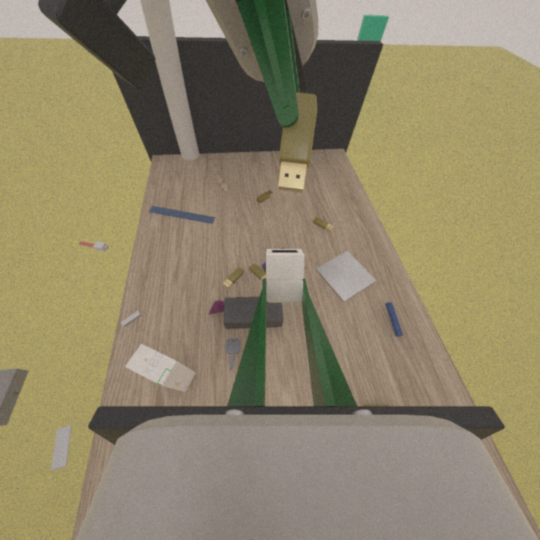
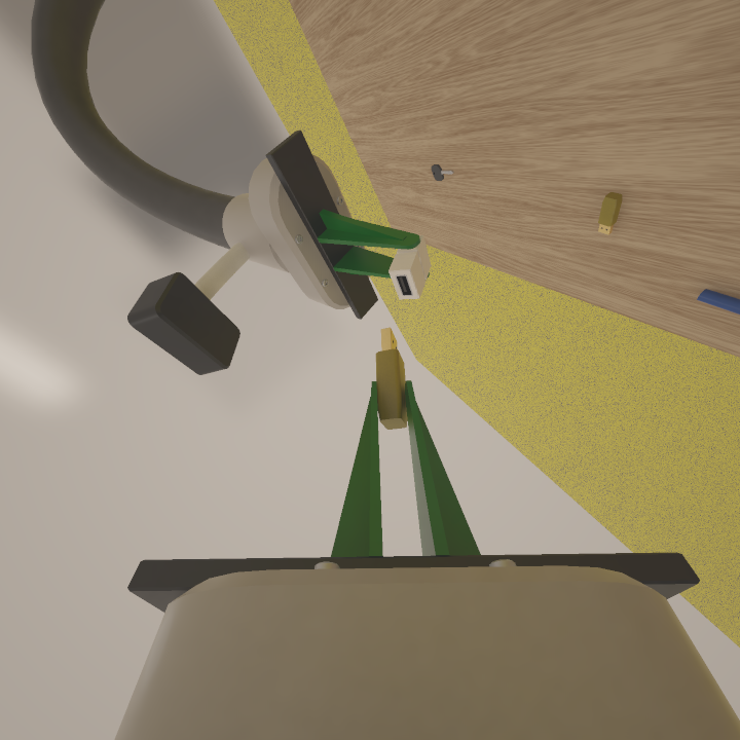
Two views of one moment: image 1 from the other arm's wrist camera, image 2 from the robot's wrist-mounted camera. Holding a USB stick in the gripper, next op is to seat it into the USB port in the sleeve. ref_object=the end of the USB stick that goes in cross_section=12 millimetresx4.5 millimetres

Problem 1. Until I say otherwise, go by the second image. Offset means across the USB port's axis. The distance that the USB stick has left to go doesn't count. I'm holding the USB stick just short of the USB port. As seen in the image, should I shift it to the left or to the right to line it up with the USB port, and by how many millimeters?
To the left, 1.6 mm

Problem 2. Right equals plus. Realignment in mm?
-1.6 mm

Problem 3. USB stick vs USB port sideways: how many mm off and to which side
1.6 mm, right

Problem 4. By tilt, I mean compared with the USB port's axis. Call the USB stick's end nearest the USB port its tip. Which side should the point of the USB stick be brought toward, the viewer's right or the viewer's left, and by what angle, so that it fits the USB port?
The viewer's right, 19°

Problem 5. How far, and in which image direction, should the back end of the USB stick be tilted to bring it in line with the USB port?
19° to the left

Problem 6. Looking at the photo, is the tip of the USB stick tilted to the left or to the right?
To the left.

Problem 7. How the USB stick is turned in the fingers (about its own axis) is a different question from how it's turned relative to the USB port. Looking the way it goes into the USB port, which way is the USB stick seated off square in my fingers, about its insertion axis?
Counterclockwise

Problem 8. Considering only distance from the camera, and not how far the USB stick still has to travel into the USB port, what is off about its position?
It is too far from the camera

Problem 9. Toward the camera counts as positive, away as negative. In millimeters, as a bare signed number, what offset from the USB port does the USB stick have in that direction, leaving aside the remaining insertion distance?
-1.6
